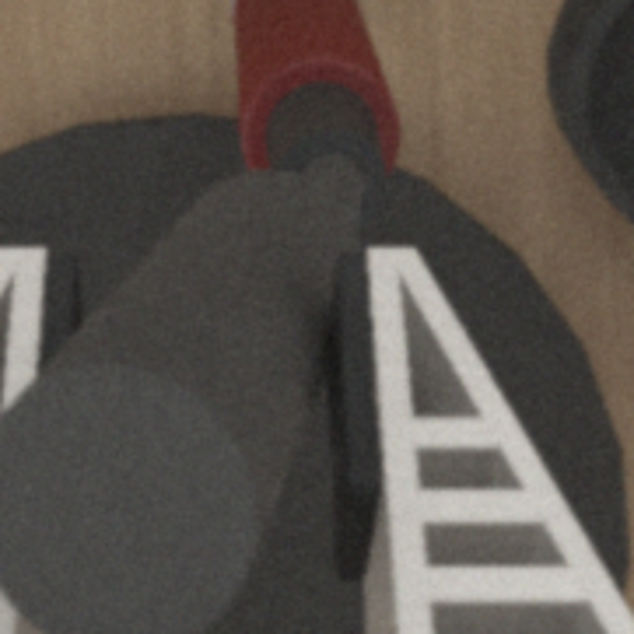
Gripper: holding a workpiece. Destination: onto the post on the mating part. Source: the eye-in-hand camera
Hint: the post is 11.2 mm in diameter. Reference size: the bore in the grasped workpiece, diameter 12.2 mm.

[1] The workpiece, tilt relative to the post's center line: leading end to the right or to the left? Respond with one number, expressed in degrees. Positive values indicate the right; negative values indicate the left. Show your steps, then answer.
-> Leading end at (270, 261)
50 mm back along its center line: (130, 482)
If it were straight, that would be at (303, 609)
The difference has a component of 152.4 px to the left
At about 19.68 px/mm, that's 152.4 / 19.68 = 7.7 mm
Its back end leans asin(7.7 / 50) = 9° that way, so its leading end points to the right
Answer: 9
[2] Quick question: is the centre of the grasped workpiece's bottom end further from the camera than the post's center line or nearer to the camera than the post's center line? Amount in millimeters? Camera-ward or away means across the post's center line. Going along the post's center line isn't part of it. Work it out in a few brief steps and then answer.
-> Leading end at (270, 261), post at (339, 221)
Gap along the axis ≈ 15.5 mm
Pushed straight on, it lands at (264, 196)
Its miss has a component of 35.5 px nearer to the camera
Scale that way ≈ 11.39 px/mm
Offset = 35.5 / 11.39 = 3.1 mm
Answer: 3.1 mm nearer
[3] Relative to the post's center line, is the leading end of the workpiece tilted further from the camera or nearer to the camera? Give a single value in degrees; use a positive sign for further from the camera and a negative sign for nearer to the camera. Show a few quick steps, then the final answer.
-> Leading end at (270, 261)
50 mm back along its center line: (130, 482)
If it were straight, that would be at (303, 609)
The difference has a component of 139.8 px nearer to the camera
At about 18.67 px/mm, that's 139.8 / 18.67 = 7.5 mm
Its back end leans asin(7.5 / 50) = 9° that way, so its leading end points further from the camera
Answer: 9
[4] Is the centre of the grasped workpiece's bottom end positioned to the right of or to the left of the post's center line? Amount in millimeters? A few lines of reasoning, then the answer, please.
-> Leading end at (270, 261), post at (339, 221)
Gap along the axis ≈ 15.5 mm
Pushed straight on, it lands at (264, 196)
Its miss has a component of 70.5 px to the left
Scale that way ≈ 11.77 px/mm
Offset = 70.5 / 11.77 = 6.0 mm
Answer: 6.0 mm left
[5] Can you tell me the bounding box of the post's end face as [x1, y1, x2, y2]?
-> [319, 202, 358, 240]
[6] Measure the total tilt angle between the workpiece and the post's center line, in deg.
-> 12
